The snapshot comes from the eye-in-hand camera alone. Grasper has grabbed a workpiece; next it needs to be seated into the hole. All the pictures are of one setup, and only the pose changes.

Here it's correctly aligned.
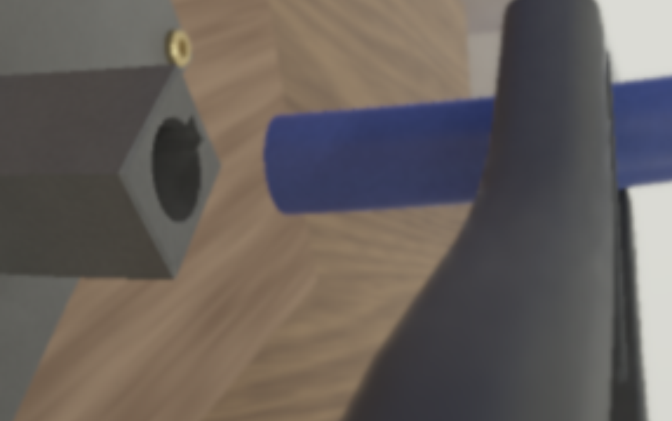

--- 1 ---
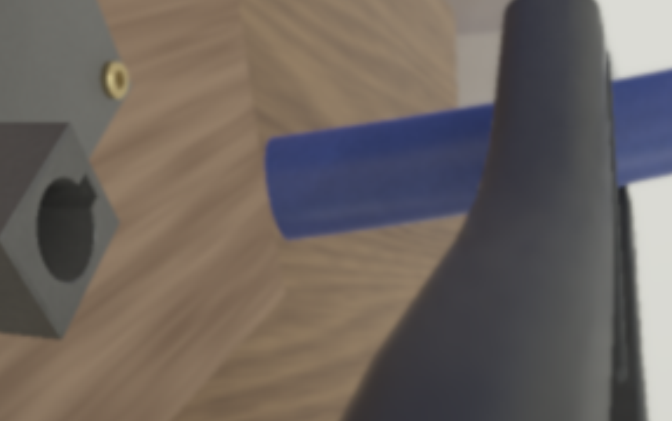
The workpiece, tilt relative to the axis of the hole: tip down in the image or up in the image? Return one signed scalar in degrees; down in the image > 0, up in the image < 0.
6.2
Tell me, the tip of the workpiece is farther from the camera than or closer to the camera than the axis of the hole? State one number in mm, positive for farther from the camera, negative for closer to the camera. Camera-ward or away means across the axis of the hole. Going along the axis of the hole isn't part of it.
1
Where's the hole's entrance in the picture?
(67,230)
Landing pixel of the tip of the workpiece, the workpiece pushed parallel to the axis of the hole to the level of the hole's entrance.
(72,189)
